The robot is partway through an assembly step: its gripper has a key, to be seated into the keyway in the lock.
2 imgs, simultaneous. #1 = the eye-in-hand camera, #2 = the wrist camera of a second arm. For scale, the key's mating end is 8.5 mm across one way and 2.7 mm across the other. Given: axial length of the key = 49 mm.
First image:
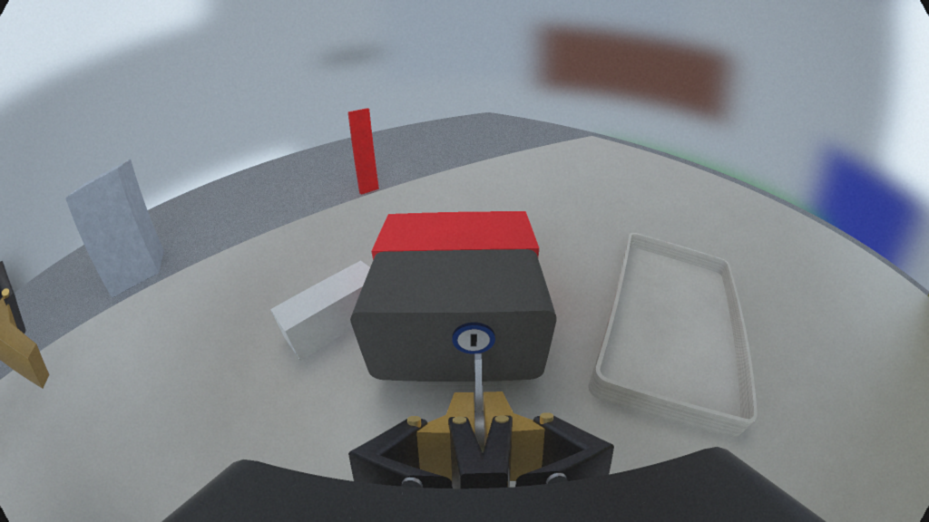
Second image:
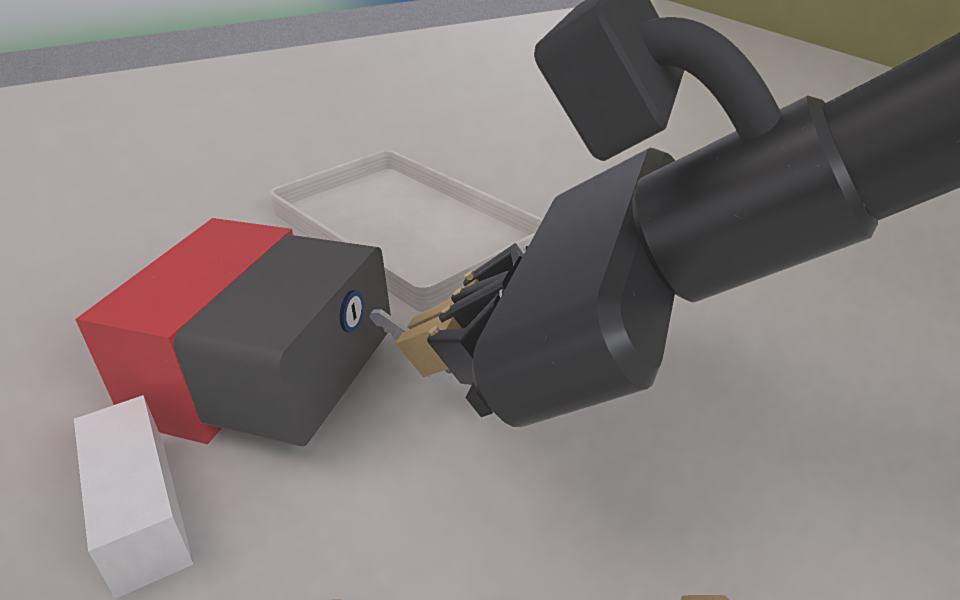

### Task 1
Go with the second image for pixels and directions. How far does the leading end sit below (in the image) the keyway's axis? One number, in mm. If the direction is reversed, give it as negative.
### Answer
-0.7

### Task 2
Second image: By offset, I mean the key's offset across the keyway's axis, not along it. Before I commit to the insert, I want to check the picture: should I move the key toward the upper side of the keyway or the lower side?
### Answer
Move it toward the lower side in the picture.

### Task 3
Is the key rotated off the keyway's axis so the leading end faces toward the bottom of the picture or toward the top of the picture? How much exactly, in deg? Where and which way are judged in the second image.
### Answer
up, 25°

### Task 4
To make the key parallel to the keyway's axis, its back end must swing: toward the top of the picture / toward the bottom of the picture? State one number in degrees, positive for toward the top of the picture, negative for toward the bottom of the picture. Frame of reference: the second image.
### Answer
25

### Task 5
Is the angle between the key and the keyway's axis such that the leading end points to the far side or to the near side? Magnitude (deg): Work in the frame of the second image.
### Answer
near side, 22°

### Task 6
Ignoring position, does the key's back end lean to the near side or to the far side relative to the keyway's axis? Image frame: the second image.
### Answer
far side
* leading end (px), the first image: (478, 354)
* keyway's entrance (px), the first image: (473, 340)
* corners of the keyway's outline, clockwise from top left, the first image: (470, 333), (477, 333), (476, 346), (470, 346)
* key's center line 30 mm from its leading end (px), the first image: (478, 421)
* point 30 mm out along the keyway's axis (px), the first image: (474, 395)
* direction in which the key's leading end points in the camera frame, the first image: [-0.01, -0.92, 0.39]
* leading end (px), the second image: (371, 312)
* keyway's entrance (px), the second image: (353, 311)
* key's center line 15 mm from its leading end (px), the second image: (398, 331)
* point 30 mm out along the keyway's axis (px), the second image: (413, 321)
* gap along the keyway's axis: 8.0 mm
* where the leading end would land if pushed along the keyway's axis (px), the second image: (355, 310)
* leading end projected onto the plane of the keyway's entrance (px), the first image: (477, 340)
